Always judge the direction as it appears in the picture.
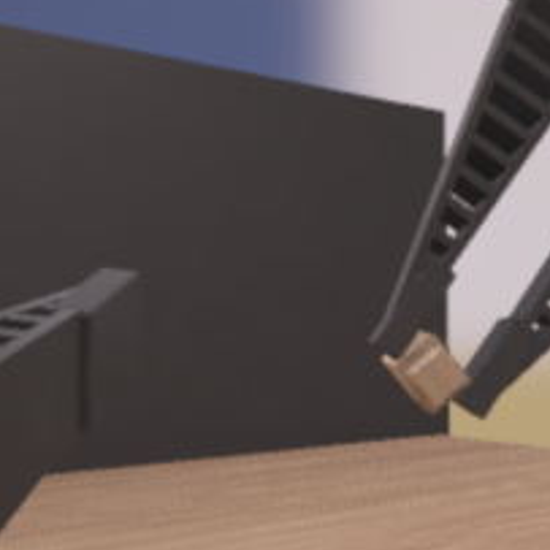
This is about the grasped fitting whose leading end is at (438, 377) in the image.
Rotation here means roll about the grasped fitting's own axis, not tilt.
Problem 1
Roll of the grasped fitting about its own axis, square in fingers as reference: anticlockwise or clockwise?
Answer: Clockwise
